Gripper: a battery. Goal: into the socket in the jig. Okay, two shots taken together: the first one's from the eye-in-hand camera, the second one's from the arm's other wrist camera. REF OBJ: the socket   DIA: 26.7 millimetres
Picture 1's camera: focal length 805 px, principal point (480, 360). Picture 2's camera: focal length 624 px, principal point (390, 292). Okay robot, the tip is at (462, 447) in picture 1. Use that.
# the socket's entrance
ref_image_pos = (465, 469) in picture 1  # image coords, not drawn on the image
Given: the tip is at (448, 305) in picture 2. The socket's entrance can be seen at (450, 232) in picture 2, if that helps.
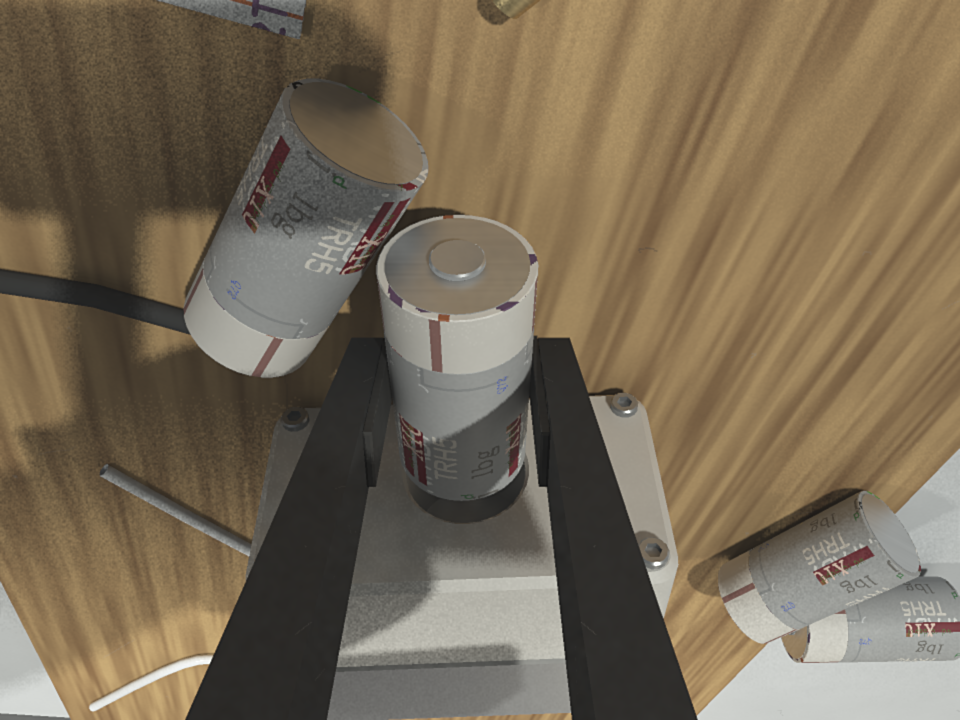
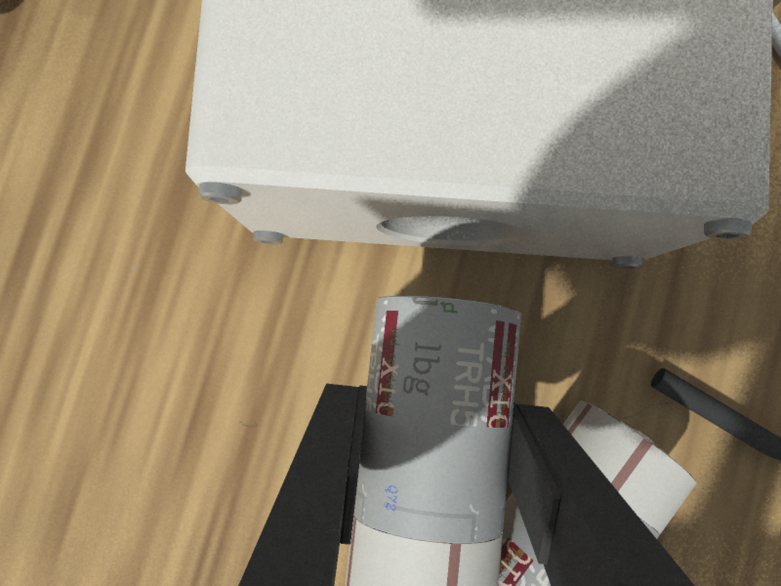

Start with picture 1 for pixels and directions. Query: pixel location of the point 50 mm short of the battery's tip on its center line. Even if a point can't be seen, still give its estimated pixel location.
(457, 263)
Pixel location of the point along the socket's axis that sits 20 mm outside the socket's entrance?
(460, 411)
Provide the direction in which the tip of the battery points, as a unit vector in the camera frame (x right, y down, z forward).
[0.00, 0.67, 0.74]
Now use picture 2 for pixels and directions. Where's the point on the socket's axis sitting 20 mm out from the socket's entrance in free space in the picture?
(443, 337)
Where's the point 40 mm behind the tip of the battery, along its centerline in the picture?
(426, 533)
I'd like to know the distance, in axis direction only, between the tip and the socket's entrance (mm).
14.3 mm
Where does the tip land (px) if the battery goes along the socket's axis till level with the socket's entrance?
(453, 227)
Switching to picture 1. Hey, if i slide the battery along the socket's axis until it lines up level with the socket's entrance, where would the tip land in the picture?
(466, 487)
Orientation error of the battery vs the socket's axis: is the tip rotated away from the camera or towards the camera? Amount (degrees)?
away, 2°
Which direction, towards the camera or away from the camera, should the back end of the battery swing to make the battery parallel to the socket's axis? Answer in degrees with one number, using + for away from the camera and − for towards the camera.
2
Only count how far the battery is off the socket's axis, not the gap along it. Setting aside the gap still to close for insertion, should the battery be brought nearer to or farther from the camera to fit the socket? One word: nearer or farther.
farther
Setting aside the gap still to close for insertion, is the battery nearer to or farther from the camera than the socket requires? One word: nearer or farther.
nearer
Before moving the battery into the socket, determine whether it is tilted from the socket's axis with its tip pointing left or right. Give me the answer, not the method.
left
